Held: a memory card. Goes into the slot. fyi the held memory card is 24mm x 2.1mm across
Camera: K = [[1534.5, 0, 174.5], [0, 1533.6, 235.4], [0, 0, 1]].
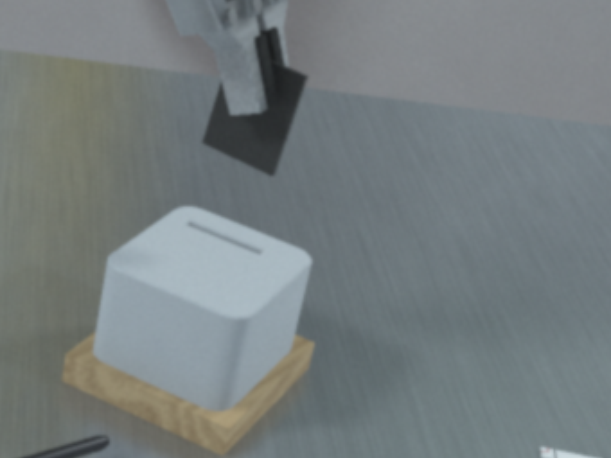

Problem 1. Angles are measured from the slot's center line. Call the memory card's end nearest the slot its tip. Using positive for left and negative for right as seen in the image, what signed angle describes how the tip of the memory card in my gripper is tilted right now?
6.0°
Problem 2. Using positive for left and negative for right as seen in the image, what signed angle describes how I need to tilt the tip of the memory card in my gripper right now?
-6.0°
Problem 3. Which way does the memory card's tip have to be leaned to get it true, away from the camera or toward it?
Away
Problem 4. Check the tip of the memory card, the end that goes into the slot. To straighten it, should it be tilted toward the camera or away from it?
Away from it
